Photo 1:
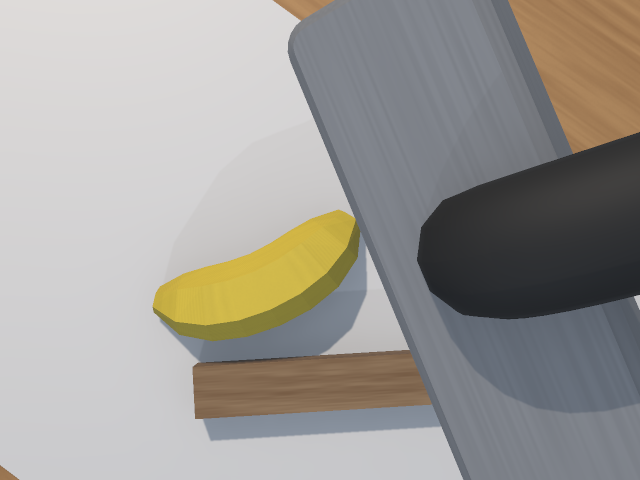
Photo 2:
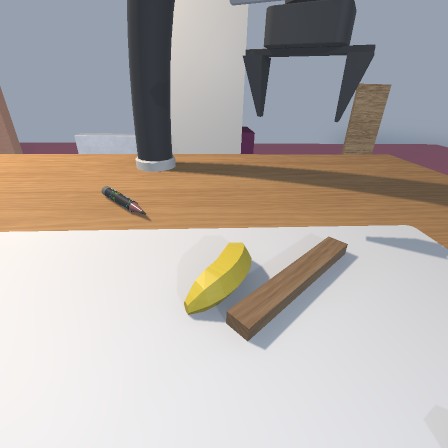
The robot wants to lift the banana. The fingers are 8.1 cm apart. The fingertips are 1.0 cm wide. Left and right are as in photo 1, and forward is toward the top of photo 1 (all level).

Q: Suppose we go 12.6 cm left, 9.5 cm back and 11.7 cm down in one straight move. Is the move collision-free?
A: No.
